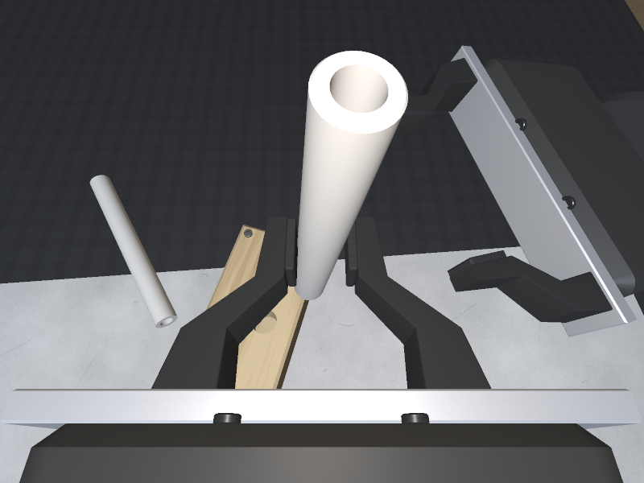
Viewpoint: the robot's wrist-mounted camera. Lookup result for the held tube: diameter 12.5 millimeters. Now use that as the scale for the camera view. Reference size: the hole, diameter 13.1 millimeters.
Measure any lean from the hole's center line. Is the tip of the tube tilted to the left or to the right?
The tip is tilted to the left.
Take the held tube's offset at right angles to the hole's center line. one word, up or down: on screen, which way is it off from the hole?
up
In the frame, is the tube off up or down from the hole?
up
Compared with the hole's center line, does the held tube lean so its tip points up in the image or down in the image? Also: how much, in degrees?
Up, 7.1 deg
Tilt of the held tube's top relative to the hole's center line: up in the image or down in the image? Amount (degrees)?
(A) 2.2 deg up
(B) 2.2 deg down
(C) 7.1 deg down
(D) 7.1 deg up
C
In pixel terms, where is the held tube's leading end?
[309, 285]
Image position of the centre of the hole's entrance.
[264, 321]
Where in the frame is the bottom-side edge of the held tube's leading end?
[309, 300]
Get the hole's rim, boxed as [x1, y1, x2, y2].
[251, 308, 276, 333]
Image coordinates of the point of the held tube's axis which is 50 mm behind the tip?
[318, 248]
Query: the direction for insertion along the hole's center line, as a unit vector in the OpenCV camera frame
[-0.03, 0.43, 0.90]
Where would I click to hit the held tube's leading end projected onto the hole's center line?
[252, 295]
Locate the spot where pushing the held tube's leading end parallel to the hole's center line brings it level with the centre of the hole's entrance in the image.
[309, 312]
